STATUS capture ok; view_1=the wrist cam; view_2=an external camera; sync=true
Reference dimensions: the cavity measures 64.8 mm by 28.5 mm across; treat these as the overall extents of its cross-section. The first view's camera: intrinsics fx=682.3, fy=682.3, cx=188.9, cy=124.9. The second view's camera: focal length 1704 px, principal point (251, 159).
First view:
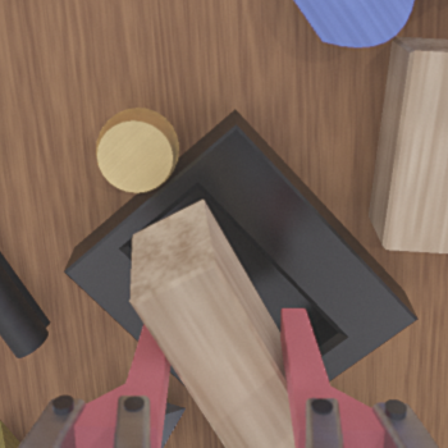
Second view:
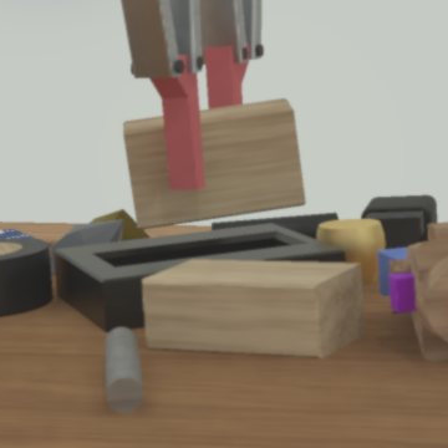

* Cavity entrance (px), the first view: (235, 293)
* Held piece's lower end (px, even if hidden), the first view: (216, 295)
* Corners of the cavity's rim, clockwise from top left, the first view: (127, 249), (197, 190), (339, 336), (269, 387)
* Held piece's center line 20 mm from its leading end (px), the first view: (223, 338)
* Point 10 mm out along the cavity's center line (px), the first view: (235, 311)
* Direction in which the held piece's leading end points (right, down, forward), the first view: [-0.06, -0.32, 0.95]
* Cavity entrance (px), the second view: (199, 248)
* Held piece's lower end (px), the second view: (220, 211)
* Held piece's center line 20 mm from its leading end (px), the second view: (212, 155)
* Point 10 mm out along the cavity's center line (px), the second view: (197, 219)
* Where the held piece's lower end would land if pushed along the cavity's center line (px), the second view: (222, 245)
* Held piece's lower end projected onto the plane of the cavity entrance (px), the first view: (216, 274)

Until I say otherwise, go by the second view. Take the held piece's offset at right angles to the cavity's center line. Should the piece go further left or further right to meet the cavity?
left

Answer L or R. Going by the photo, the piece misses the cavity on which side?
R

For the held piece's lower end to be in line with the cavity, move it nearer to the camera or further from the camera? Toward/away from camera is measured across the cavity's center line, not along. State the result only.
Nearer

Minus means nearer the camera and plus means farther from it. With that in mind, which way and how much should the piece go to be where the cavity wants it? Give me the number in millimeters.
-3 mm

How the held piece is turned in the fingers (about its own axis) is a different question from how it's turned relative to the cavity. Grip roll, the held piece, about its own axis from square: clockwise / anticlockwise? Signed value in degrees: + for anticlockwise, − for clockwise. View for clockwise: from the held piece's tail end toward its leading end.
26

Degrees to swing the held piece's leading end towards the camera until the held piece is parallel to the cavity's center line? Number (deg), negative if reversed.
5

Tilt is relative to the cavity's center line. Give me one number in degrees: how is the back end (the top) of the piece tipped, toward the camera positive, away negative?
+5°

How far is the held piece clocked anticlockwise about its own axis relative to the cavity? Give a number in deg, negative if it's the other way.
-15

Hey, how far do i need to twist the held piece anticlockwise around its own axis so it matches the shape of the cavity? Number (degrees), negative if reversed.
15

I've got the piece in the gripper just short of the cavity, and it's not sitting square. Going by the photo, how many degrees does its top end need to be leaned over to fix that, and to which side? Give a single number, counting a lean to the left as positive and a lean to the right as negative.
-4°

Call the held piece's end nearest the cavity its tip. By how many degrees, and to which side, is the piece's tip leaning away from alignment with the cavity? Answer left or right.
4 degrees, right

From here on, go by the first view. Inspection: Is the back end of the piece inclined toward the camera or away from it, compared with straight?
The back end is inclined 2° away from the camera.

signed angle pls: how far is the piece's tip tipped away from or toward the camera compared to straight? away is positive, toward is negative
-2°
